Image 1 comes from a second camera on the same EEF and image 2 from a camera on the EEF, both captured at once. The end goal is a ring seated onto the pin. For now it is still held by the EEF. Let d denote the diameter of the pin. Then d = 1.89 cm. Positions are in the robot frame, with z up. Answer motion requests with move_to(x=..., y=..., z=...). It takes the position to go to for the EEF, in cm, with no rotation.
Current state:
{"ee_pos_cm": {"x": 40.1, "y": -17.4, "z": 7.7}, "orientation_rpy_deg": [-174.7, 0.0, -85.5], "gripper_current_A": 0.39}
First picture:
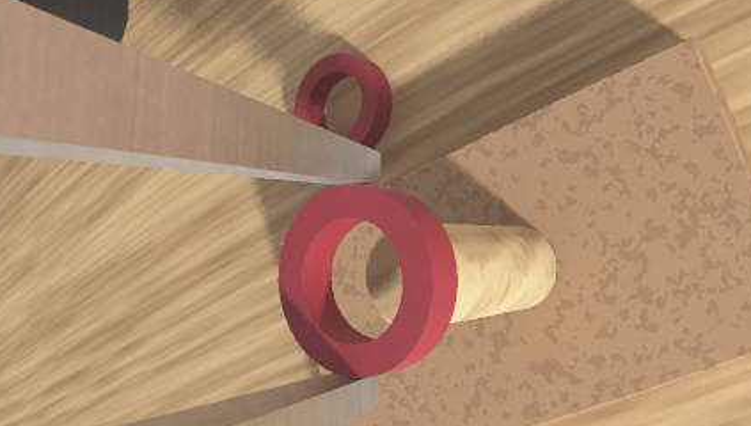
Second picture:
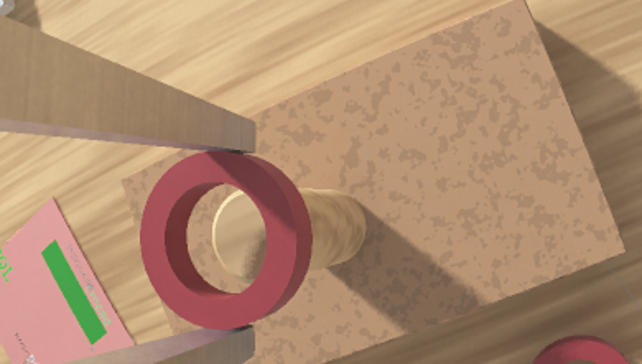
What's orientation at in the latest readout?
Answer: [-174.7, 0.0, -85.5]
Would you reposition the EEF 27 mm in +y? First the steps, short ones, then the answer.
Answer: Now at {"x": 40.1, "y": -17.4, "z": 7.7}
Move by {"x": 0.0, "y": 2.7, "z": 0.0}
x: 40.1 + 0.0 = 40.1
y: -17.4 + 2.7 = -14.7
z: 7.7 + 0.0 = 7.7
Answer: move_to(x=40.1, y=-14.7, z=7.7)
